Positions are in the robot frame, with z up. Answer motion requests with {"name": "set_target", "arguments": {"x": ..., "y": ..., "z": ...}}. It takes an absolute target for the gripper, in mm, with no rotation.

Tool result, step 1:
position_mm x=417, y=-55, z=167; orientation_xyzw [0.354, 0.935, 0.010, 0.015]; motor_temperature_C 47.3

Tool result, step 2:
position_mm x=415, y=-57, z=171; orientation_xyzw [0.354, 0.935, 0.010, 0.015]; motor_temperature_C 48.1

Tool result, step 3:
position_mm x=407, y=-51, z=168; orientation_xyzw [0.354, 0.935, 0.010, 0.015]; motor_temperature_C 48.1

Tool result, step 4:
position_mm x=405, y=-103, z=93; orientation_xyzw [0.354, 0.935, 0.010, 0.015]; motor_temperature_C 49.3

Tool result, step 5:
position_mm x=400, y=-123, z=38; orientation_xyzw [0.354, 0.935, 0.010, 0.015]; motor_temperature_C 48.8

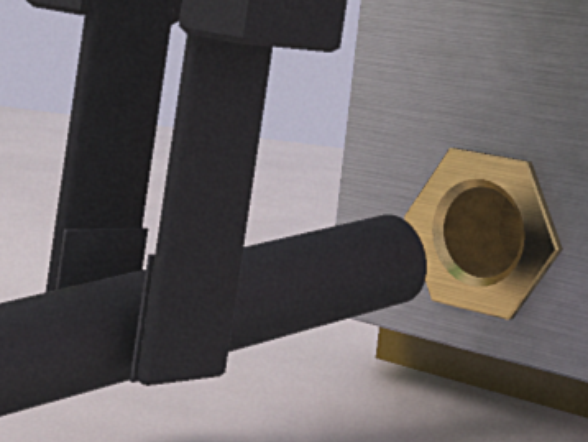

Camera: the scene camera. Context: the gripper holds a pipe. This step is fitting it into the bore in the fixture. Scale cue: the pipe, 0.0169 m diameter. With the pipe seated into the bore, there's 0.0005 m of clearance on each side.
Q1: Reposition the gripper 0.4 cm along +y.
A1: {"name": "set_target", "arguments": {"x": 400, "y": -119, "z": 38}}
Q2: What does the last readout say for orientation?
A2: [0.354, 0.935, 0.010, 0.015]
